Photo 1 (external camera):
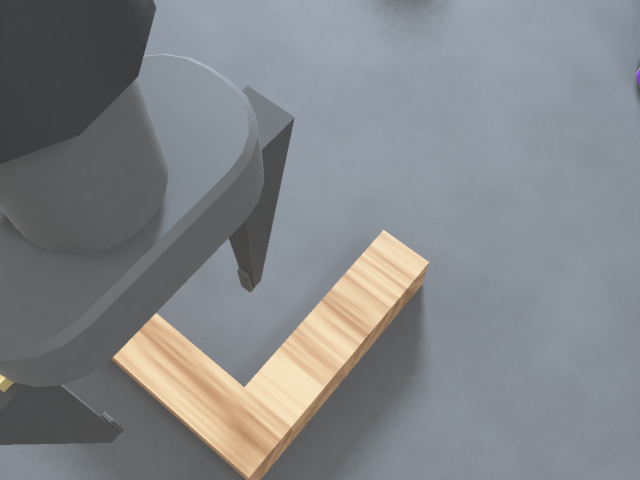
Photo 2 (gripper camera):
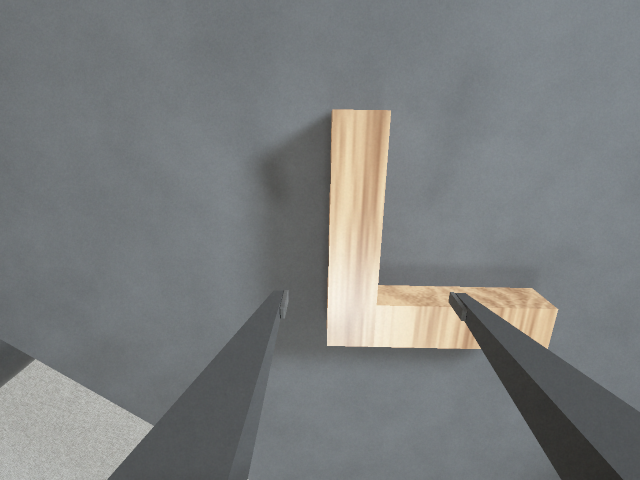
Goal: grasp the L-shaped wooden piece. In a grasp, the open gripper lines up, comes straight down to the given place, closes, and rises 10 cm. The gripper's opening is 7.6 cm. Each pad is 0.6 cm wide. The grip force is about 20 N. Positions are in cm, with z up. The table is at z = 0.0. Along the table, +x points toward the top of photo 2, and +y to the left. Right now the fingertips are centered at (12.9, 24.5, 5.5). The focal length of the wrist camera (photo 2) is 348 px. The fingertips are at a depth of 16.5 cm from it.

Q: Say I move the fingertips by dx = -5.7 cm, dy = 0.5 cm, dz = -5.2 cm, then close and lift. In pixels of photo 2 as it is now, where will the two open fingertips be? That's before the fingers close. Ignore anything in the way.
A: (291, 334) and (404, 336)

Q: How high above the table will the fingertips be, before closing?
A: 0.3 cm

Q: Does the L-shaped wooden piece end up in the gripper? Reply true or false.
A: false
